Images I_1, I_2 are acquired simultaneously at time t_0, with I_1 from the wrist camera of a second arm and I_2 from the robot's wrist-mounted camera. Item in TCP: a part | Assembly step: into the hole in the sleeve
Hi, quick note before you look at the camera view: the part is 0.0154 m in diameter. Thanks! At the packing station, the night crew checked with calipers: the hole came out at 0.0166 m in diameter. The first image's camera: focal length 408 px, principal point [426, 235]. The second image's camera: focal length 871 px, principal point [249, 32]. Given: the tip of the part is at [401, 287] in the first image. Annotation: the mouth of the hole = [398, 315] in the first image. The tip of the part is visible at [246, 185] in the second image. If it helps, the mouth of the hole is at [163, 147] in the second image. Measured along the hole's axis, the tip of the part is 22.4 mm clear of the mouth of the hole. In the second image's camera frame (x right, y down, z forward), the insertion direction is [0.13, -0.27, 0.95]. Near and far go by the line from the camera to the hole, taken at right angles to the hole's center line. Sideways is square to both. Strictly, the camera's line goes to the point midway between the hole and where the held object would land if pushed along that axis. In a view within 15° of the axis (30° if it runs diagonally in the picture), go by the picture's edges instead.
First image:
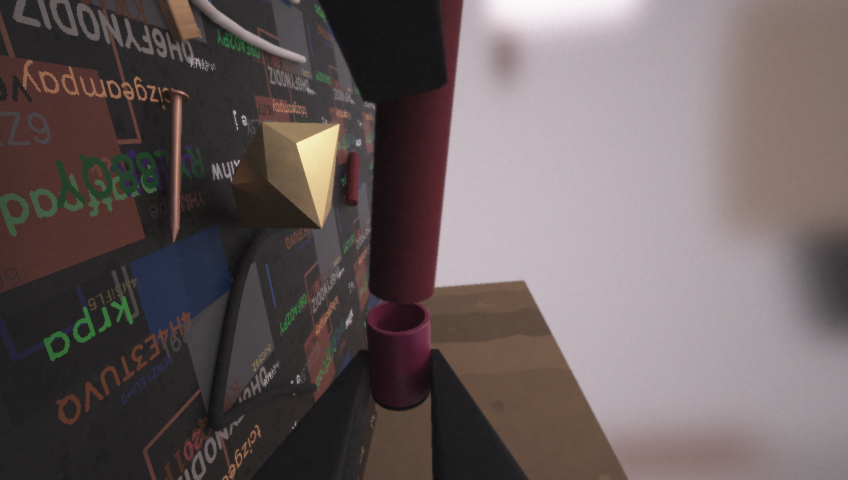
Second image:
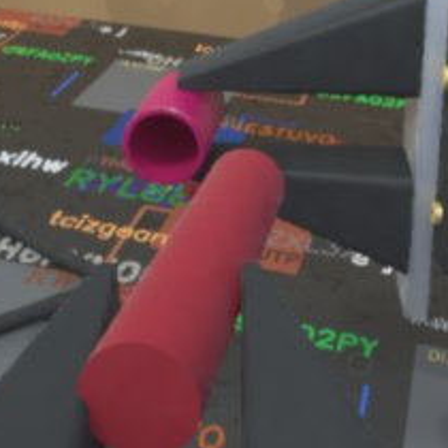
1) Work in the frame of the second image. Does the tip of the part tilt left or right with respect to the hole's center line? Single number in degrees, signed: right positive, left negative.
4
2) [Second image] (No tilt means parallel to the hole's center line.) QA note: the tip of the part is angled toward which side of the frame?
Right
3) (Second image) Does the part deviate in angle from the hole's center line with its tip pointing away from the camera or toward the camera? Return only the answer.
Away
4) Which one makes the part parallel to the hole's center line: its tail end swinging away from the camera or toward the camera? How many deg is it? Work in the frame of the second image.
Away, 4°
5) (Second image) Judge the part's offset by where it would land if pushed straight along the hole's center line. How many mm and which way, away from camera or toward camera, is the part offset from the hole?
11 mm toward the camera.
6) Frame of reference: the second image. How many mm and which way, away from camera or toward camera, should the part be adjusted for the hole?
11 mm away from the camera.
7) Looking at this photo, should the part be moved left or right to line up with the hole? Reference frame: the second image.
It should be moved left.
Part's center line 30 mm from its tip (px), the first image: [410, 158]
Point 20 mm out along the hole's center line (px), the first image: [395, 256]
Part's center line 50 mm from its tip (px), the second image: [186, 306]
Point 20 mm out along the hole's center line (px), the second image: [141, 185]
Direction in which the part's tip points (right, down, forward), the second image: [0.17, -0.18, 0.97]
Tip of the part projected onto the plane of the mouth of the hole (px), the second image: [260, 141]
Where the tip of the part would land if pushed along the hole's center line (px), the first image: [404, 364]
